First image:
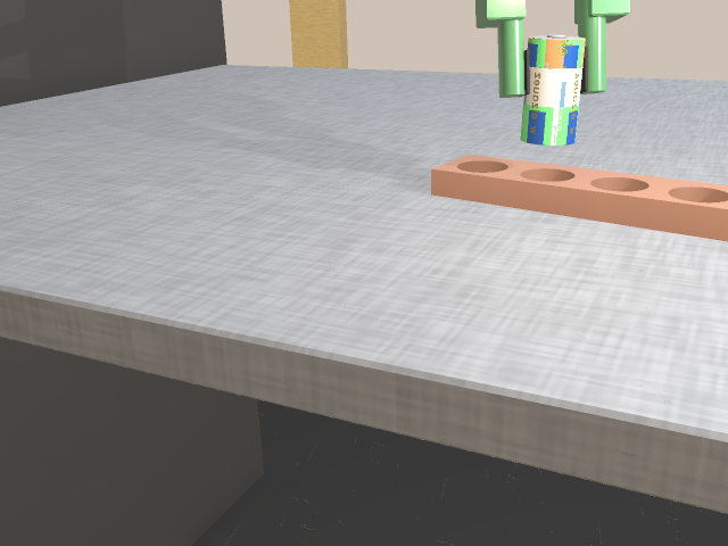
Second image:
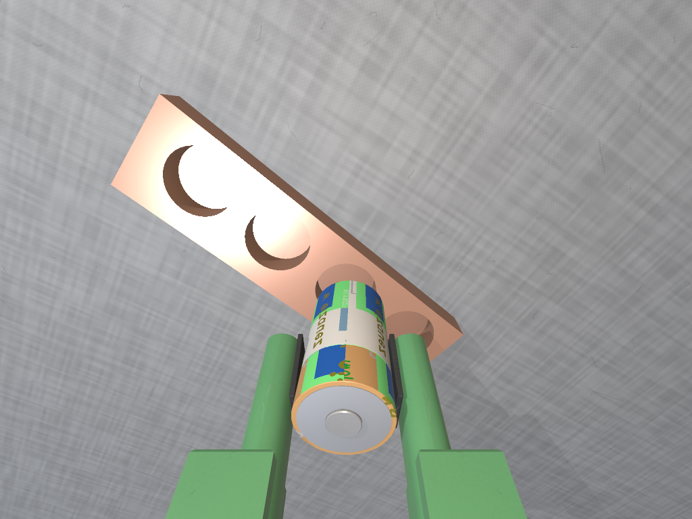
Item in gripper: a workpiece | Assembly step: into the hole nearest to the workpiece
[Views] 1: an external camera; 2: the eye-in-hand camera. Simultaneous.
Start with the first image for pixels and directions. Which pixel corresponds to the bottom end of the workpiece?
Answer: (547, 141)
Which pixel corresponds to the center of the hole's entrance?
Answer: (547, 174)
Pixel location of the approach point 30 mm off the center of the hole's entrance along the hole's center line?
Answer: (550, 127)
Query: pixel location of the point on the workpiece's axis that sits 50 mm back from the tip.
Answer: (555, 56)
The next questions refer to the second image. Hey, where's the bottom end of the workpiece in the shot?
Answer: (349, 310)
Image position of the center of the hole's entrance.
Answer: (345, 291)
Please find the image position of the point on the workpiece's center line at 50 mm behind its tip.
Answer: (345, 392)
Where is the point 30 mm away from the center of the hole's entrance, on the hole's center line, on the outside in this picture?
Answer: (345, 323)
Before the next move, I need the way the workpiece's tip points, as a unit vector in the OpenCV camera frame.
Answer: [0.04, -0.42, 0.91]
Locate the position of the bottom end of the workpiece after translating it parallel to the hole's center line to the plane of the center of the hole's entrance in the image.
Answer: (349, 287)
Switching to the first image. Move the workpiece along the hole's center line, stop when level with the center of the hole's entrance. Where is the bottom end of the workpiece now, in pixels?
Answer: (545, 175)
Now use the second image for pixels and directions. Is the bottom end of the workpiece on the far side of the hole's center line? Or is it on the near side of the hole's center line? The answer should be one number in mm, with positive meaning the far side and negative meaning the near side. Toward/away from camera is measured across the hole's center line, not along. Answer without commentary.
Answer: -2
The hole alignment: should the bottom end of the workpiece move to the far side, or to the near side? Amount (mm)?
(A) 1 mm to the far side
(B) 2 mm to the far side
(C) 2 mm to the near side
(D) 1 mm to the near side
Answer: B
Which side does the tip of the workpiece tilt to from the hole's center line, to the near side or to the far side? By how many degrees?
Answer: Near side, 1°
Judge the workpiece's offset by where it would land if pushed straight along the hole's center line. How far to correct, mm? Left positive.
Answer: 2 mm
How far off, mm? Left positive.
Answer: -2 mm
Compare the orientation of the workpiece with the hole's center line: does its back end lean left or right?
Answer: Left
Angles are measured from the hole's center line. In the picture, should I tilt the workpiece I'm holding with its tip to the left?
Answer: Yes
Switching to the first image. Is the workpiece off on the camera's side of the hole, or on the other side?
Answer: the camera's side
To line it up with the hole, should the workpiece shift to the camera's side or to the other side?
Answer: the other side
